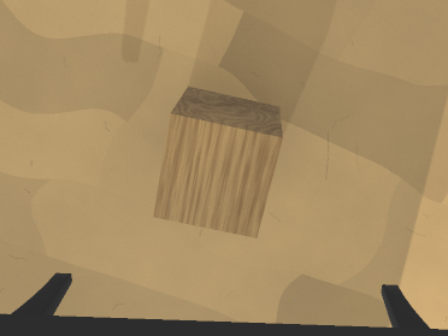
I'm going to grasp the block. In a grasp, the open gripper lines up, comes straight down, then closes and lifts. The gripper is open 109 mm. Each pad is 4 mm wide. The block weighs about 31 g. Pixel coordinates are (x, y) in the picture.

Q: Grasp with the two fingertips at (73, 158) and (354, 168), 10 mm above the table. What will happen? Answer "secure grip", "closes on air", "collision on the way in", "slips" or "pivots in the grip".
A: secure grip
